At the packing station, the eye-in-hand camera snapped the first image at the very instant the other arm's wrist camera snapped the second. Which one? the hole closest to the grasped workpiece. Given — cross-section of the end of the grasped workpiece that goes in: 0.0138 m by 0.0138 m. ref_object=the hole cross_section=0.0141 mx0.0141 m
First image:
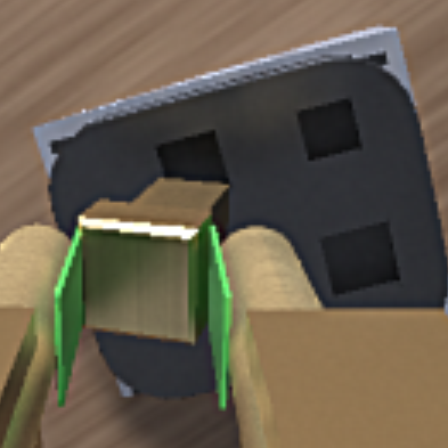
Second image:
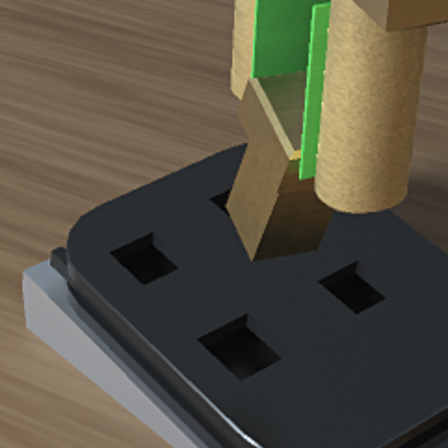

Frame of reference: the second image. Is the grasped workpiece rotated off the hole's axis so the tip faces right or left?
Left
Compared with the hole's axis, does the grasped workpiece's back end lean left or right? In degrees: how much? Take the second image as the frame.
Right, 8°
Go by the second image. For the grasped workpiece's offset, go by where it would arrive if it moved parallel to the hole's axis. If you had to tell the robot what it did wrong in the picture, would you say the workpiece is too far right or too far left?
I'd say it's too far right.
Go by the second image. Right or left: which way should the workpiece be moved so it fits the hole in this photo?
left
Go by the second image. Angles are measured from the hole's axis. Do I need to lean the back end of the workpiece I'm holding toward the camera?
No.
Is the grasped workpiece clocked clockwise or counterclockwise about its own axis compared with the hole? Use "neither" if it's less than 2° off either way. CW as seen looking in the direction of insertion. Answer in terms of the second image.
Clockwise
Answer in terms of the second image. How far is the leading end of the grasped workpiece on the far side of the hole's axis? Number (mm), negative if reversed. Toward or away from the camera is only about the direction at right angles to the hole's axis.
3
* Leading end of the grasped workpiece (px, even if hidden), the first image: (194, 214)
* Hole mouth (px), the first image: (193, 167)
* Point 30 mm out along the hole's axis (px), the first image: (183, 200)
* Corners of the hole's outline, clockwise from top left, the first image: (154, 145), (214, 129), (231, 188), (172, 203)
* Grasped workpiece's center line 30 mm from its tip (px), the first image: (145, 270)
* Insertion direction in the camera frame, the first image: [0.11, -0.30, 0.95]
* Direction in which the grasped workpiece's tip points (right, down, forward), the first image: [0.30, -0.33, 0.89]
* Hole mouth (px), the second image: (244, 346)
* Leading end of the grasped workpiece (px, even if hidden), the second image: (270, 230)
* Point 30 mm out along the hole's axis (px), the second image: (261, 237)
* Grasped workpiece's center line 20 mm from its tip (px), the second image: (296, 164)
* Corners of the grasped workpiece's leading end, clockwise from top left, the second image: (229, 210), (286, 201), (310, 250), (252, 260)
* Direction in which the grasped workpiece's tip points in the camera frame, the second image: [-0.15, 0.63, 0.76]
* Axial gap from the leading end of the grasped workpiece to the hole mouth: 29 mm
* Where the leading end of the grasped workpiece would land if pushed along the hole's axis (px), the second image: (253, 335)
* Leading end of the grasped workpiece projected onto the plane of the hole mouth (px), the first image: (202, 179)
